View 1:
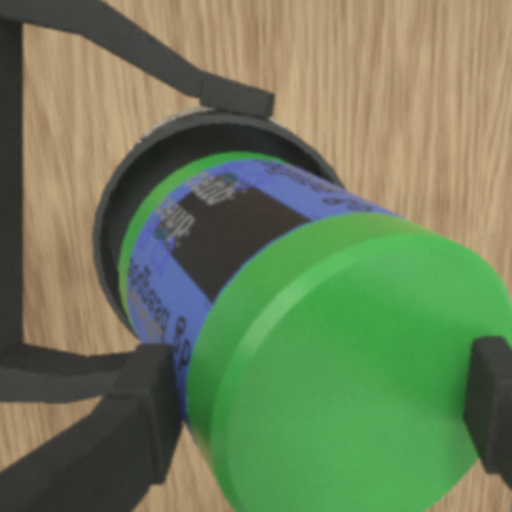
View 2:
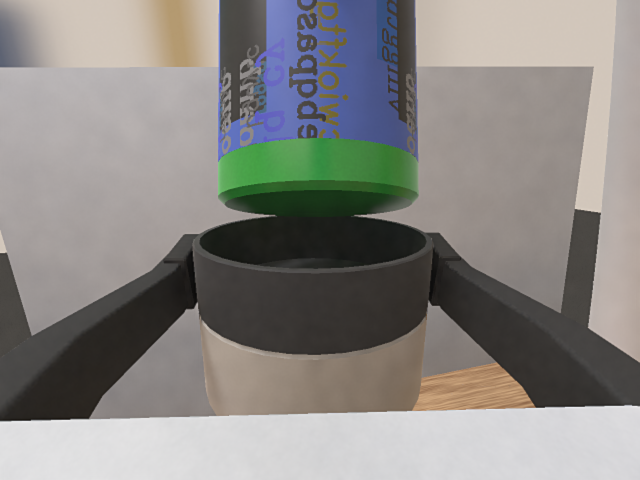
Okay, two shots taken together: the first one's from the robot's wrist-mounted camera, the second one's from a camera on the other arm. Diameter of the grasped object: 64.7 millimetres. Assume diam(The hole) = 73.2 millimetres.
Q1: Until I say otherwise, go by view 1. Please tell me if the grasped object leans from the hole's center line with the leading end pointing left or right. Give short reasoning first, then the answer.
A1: Leading end at (237, 270)
50 mm back along its center line: (313, 342)
If it were straight, that would be at (250, 338)
The difference has a component of 62.7 px right
At about 4.65 px/mm, that's 62.7 / 4.65 = 13.5 mm
Its tail end leans asin(13.5 / 50) = 16° that way, so its leading end points left
Final answer: Left
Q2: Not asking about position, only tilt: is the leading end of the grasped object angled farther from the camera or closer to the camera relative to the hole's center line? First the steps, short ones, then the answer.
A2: Leading end at (237, 270)
50 mm back along its center line: (313, 342)
If it were straight, that would be at (250, 338)
The difference has a component of 18.3 px farther from the camera
At about 4.25 px/mm, that's 18.3 / 4.25 = 4.3 mm
Its tail end leans asin(4.3 / 50) = 5° that way, so its leading end points closer to the camera
Final answer: Closer
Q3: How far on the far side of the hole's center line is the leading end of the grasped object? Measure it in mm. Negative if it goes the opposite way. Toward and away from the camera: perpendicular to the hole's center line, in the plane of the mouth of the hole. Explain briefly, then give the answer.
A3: View 1: leading end at (237, 270), hole at (232, 255)
View 2: leading end at (318, 207), hole at (313, 233)
Let g be the gap along the axis, d the offset away from view 1's camera, and s the offset to the right in view 1
s ≈ 0.6 mm
In view 1 it looks 4.2 mm out along the axis: 0.27 g + 0.96 d - 0.01 s = 4.2
In view 2 it looks 8.7 mm out along the axis: 0.97 g + 0.07 d + 0.21 s = 8.7
Solving: g = 8.7 mm, d = 1.9 mm
Final answer: 1.9
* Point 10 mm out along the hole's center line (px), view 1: (233, 265)
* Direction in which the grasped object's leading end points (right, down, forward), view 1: [-0.47, -0.43, 0.77]
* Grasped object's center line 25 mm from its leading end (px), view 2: (317, 133)
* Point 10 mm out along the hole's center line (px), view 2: (313, 203)
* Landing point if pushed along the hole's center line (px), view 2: (318, 232)
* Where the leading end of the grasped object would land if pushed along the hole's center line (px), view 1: (235, 261)
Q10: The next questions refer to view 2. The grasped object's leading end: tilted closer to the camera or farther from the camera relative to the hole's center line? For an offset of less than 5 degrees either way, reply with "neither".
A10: Closer
